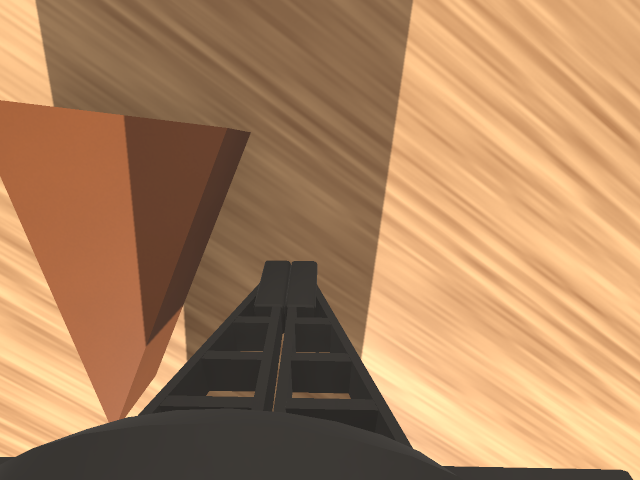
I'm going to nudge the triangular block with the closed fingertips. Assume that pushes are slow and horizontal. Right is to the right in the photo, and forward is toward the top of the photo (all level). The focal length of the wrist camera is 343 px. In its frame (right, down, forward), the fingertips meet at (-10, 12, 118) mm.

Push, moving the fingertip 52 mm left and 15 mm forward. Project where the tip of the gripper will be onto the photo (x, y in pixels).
(134, 231)

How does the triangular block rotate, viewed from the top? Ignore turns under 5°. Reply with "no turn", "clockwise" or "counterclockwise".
no turn

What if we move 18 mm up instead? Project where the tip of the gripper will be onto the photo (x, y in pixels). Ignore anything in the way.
(286, 296)

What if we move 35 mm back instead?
(293, 362)
